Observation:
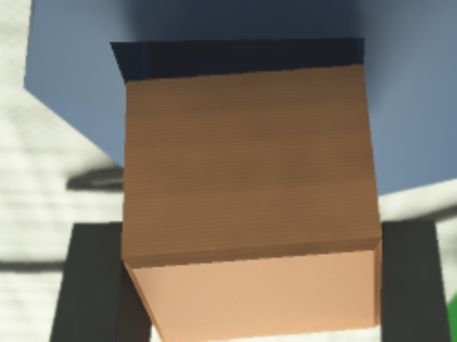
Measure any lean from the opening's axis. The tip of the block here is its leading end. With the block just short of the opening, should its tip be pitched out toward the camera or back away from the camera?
Out toward the camera
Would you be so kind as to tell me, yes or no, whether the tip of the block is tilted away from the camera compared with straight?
Yes
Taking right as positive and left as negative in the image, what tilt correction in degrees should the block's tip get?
2°
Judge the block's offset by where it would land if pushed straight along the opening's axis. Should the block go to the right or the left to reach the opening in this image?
The left
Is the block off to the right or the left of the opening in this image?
The right
